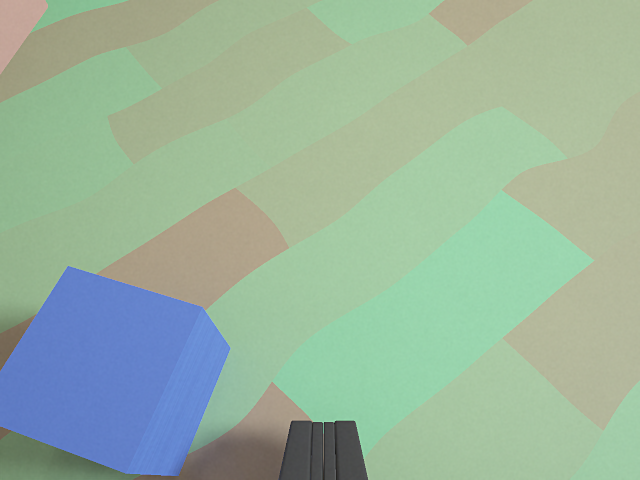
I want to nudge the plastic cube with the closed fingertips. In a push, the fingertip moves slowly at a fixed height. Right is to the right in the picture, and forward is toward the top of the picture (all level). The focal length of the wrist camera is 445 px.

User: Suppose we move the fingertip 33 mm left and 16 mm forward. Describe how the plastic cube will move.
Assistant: It slides, and turns counterclockwise by about 10° (seen from above).
